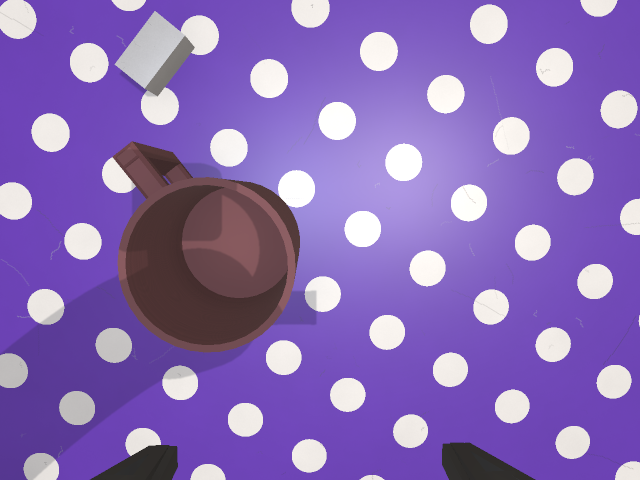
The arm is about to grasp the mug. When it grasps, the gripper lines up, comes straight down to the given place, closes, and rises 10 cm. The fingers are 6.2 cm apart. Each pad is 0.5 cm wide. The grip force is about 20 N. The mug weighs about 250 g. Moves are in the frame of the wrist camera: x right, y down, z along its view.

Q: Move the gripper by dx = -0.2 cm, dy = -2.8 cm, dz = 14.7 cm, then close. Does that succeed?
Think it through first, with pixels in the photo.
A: Open fingertips: [252, 282] and [369, 282]
Their height above the table: 6.9 cm
Way in: clear.
The fingers overlap it by 3.5 cm from their tips.
Width at the pads: 0.4 cm
Once gripped, the pads press on it head-on.
Weight: about 250 g
Center of mass: [221, 242], 4.4 cm horizontally from the middle of where it's gripped
The pads can hold that.
Answer: Yes

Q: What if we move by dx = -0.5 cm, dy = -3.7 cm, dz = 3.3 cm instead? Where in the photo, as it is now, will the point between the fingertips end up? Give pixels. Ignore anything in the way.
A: [297, 286]

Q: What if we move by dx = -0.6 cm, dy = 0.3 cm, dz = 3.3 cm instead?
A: [293, 417]
